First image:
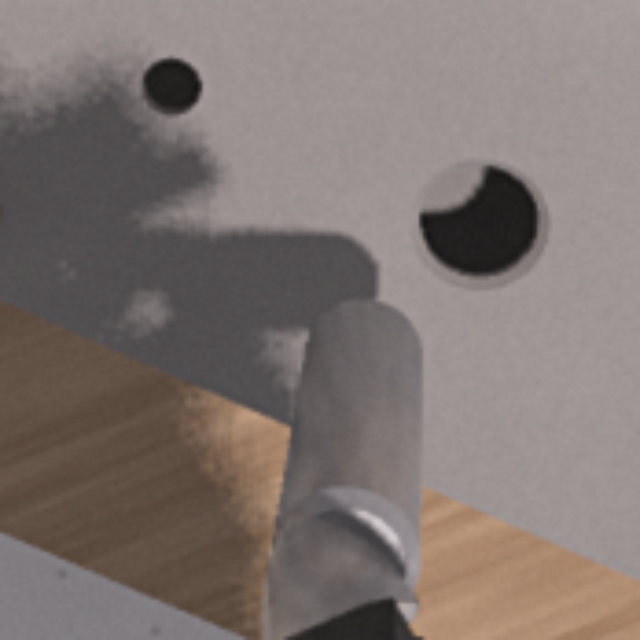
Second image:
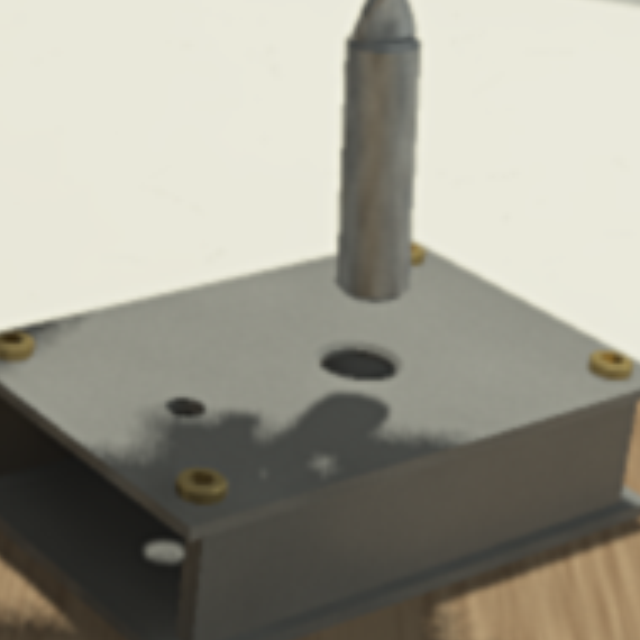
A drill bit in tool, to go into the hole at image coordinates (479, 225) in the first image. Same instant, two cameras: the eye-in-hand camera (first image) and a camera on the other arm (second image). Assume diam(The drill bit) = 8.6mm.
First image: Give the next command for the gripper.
Swing the drill bit's rear end 4 degrees away from the camera, pivoting on its leading end. Shift the drill bit 0.0093 m right and 0.0035 m towards the camera. Then push it straight in.

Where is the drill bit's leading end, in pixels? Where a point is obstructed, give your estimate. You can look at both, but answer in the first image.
(364, 351)

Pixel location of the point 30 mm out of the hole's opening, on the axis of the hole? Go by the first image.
(505, 405)

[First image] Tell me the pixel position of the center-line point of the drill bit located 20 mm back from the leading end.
(353, 475)

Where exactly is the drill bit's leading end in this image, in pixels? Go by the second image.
(372, 290)

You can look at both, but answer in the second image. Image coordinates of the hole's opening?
(358, 360)

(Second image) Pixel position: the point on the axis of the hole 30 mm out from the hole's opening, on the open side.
(386, 133)

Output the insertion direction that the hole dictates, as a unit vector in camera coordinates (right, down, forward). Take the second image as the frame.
[-0.08, 0.93, 0.35]

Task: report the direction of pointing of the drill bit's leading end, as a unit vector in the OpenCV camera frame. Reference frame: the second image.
[-0.01, 0.94, 0.34]

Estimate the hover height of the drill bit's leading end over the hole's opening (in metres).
0.0139 m

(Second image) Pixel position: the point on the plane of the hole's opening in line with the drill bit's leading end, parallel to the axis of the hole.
(359, 397)

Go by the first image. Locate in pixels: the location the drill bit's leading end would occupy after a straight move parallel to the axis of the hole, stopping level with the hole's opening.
(365, 273)
